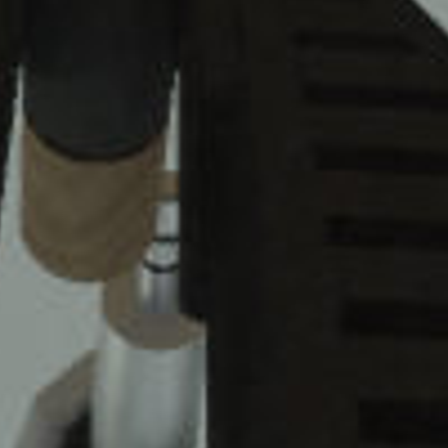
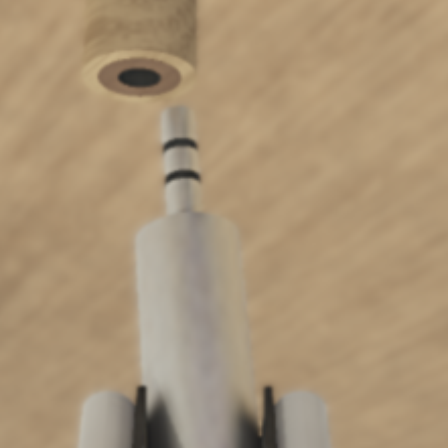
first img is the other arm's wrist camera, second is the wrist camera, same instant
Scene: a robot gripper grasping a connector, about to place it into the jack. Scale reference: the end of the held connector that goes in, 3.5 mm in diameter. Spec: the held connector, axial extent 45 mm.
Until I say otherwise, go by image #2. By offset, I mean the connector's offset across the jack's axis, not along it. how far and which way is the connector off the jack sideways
3.7 mm right

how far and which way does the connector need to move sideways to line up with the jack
3.7 mm left

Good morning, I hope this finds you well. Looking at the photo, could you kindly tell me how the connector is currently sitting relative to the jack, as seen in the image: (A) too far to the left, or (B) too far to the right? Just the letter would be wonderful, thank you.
B

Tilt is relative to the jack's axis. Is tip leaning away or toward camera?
away

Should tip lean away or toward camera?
toward

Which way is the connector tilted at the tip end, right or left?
Left

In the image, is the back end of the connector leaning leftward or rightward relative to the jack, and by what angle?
Rightward, 4.2°

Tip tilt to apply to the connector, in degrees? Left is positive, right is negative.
-4.2°

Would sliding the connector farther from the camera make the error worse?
Yes

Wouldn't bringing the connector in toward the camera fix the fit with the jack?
Yes
